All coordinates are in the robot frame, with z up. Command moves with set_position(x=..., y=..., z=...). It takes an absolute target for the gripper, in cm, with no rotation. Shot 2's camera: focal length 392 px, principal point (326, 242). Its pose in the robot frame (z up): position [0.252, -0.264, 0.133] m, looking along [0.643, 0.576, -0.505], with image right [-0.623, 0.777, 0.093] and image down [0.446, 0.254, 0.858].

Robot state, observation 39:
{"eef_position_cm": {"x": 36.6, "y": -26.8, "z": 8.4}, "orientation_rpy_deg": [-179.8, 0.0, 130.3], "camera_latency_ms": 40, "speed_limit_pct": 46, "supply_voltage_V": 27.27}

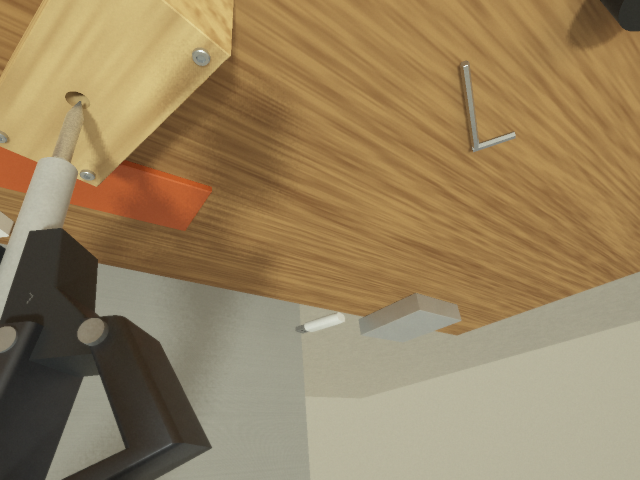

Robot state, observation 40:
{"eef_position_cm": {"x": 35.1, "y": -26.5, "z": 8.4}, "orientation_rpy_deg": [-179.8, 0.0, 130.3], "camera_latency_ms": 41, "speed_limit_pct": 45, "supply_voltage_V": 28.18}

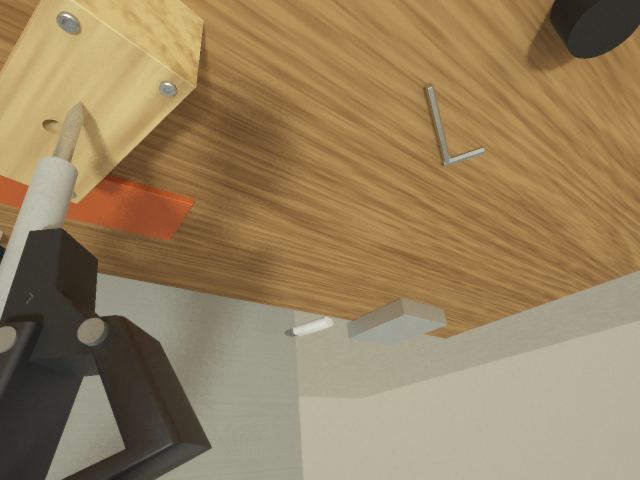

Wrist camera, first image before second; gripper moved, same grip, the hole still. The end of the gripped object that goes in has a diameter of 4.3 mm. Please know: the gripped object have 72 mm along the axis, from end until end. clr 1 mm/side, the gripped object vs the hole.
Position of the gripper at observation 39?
{"x": 36.6, "y": -26.8, "z": 8.4}
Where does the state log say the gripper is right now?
{"x": 35.1, "y": -26.5, "z": 8.4}
